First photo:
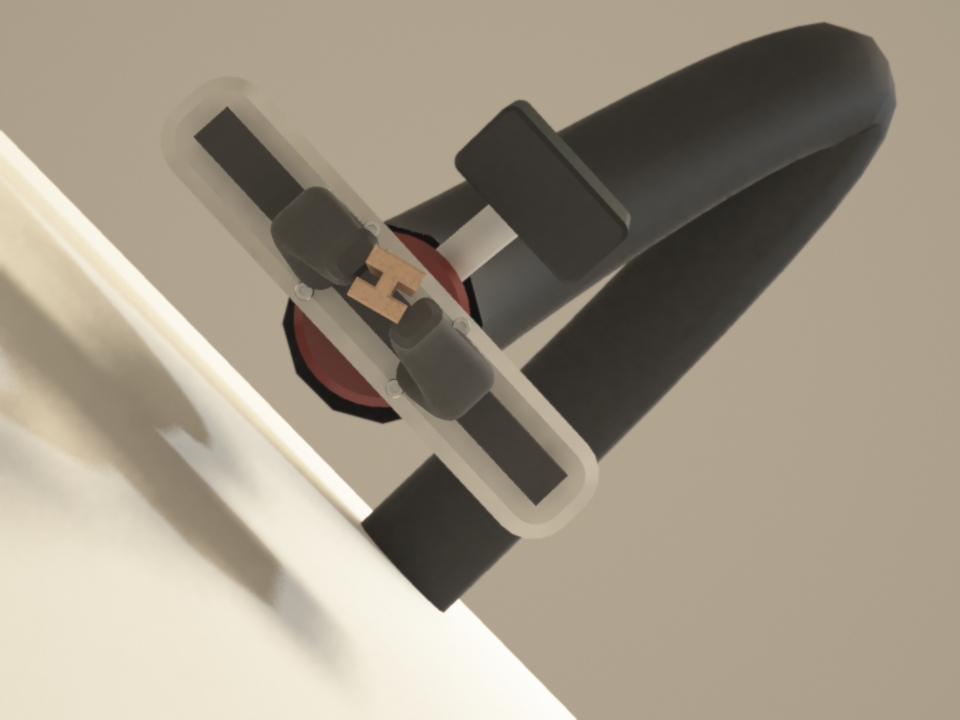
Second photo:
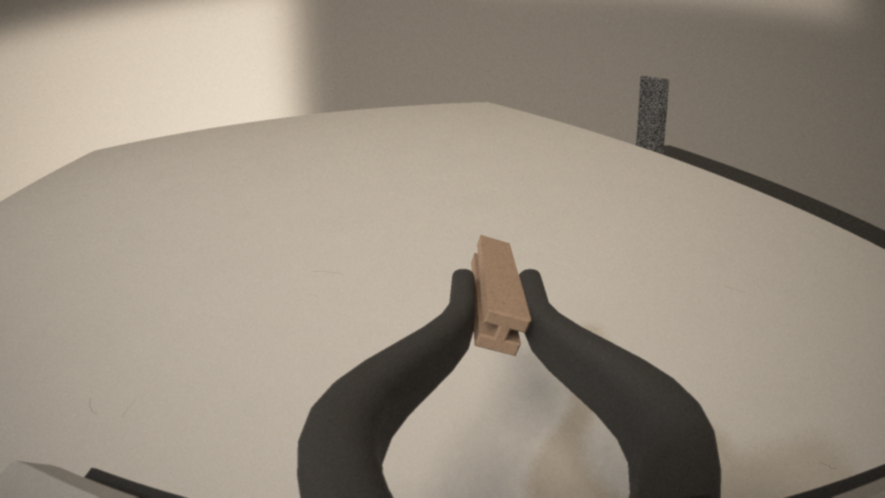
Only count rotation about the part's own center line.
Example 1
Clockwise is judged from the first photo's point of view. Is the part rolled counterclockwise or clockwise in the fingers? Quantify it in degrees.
17° counterclockwise
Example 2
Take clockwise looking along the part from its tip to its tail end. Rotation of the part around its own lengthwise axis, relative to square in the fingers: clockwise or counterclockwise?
counterclockwise
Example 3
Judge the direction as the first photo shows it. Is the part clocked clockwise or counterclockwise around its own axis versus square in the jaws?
counterclockwise
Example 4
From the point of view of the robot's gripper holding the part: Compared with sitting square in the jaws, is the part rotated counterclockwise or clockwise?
clockwise
